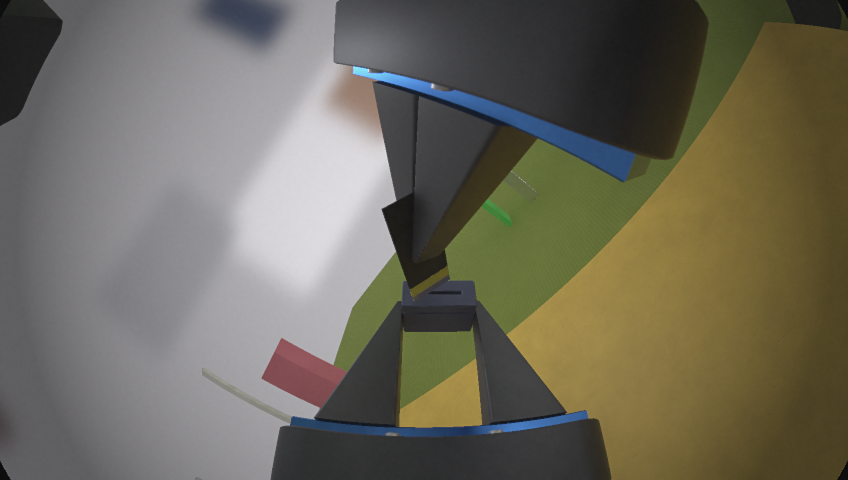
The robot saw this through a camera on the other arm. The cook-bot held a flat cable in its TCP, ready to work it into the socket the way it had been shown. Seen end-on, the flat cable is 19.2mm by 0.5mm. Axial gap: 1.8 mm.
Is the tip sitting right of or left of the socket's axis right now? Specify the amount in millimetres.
3.1 mm left
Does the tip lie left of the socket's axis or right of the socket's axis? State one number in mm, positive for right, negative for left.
-3.1
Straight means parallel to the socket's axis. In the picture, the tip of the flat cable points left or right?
right
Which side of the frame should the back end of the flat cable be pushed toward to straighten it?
Right
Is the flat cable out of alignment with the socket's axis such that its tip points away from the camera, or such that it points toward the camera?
Away
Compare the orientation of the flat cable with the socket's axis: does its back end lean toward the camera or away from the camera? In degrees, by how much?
5° toward
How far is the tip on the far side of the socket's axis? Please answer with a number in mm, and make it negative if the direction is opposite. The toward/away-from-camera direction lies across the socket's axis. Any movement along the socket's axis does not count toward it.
-0.2
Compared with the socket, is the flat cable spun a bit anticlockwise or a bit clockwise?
anticlockwise
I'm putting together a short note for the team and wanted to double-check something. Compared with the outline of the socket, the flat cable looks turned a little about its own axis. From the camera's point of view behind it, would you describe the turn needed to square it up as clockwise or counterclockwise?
Clockwise
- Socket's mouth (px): (439, 292)
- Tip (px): (432, 290)
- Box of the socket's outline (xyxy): [416, 291, 461, 294]
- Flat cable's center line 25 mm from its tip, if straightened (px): (433, 250)
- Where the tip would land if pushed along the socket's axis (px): (432, 292)
